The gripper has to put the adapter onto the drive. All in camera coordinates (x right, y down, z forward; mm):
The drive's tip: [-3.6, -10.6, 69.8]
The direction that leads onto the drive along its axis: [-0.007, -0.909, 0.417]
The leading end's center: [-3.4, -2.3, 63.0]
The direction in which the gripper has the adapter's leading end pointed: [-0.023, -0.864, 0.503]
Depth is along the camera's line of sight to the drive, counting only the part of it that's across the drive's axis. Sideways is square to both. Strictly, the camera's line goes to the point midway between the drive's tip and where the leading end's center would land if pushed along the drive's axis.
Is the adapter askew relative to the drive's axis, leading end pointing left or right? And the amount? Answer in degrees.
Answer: left, 1 degree
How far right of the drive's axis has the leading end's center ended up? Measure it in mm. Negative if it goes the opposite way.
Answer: 0
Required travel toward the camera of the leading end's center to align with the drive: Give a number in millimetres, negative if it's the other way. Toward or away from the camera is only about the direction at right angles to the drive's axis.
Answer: -3
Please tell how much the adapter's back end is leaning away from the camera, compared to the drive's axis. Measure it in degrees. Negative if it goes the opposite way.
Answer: -6
